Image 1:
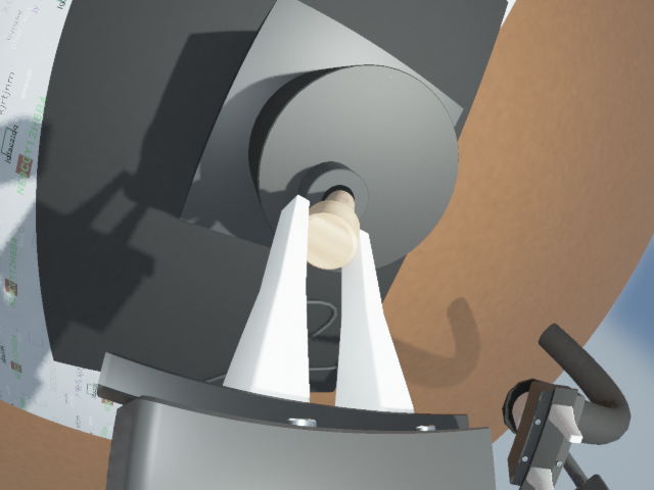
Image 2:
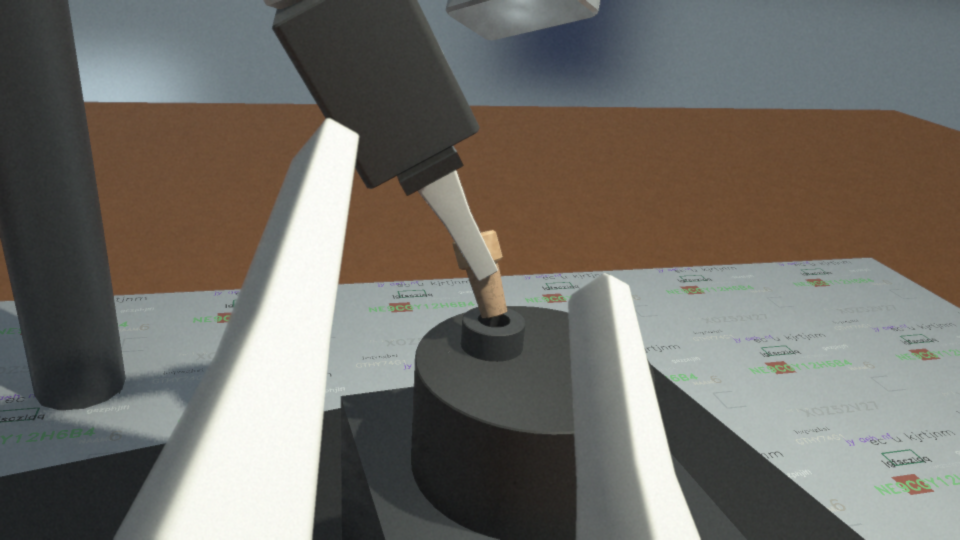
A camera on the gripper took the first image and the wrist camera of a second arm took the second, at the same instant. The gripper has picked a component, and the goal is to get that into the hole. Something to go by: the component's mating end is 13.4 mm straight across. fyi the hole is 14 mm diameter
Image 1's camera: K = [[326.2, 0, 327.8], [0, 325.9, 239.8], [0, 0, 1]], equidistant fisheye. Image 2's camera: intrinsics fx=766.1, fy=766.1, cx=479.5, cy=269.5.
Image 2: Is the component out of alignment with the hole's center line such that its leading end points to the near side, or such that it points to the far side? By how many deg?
19° to the near side

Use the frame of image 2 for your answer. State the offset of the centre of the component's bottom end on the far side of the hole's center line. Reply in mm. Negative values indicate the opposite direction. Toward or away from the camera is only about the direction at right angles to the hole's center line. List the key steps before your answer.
Image 2: leading end at (494, 314), hole at (494, 319)
Image 1: leading end at (340, 203), hole at (338, 201)
Let g be the gap along the axis, d the offset away from image 2's camera, and s the offset to the right in image 2
s ≈ 0.0 mm
In image 2 it looks 2.4 mm out along the axis: 0.88 g + 0.47 d = 2.4
In image 1 it looks 1.2 mm out along the axis: 0.47 g - 0.88 d + 0.02 s = 1.2
Solving: g = 2.7 mm, d = 0.1 mm
So: 0.1
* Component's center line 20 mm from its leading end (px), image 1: (332, 224)
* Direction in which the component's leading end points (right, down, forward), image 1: [0.17, -0.44, 0.88]
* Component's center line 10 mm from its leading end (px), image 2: (488, 291)
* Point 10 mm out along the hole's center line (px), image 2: (495, 298)
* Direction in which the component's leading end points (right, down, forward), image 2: [0.26, 0.96, 0.08]
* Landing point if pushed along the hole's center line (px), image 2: (494, 319)
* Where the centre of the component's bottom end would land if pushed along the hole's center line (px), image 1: (338, 201)
